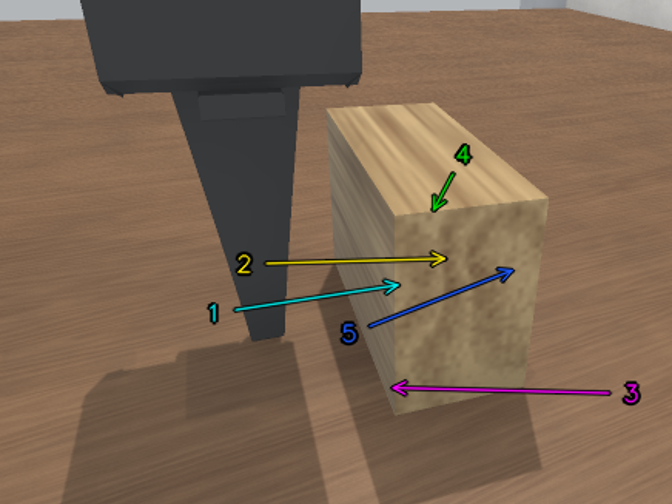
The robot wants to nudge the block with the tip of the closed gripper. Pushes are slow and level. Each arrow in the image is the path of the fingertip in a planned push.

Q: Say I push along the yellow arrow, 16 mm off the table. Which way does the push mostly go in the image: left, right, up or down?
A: right

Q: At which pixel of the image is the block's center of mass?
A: [417, 236]

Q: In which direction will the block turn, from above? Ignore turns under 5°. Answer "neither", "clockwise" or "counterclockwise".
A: clockwise
